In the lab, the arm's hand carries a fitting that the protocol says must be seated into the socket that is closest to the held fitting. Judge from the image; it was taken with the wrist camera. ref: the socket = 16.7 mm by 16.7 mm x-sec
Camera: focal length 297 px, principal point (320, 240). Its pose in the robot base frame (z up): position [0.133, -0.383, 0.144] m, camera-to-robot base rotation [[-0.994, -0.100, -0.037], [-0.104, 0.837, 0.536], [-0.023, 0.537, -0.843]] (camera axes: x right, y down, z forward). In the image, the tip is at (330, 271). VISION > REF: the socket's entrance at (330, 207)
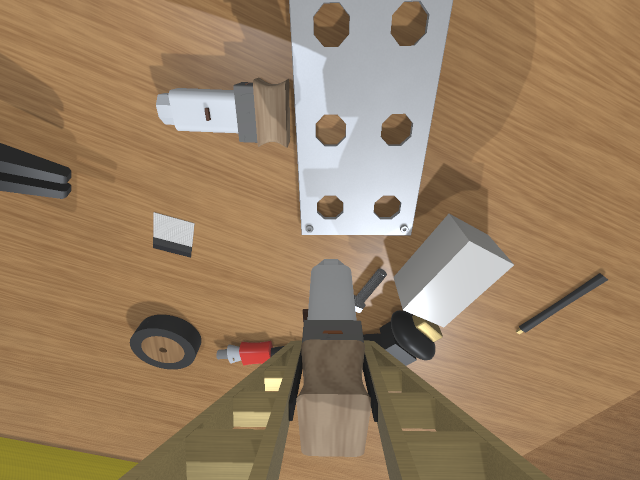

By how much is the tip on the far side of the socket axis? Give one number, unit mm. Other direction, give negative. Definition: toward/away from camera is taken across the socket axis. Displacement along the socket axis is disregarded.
0.0
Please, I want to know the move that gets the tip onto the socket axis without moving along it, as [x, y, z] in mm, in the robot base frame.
[0.0, 0.0, 0.0]
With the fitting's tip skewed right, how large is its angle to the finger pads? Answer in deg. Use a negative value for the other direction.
0
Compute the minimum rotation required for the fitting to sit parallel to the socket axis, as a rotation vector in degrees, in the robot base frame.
[0, 0, 0]
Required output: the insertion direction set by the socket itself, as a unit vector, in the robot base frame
[0.00, 0.00, -1.00]
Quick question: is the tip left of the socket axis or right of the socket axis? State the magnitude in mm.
0.0 mm
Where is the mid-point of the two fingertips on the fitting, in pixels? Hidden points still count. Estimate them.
(332, 346)
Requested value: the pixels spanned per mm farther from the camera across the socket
1.4
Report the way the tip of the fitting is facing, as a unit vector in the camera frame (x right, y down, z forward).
[0.02, -0.54, 0.84]
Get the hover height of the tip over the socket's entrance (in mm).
63.6 mm
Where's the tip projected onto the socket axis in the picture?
(330, 271)
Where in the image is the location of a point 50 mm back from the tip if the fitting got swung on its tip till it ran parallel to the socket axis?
(332, 373)
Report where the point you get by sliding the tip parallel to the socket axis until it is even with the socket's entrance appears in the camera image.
(330, 207)
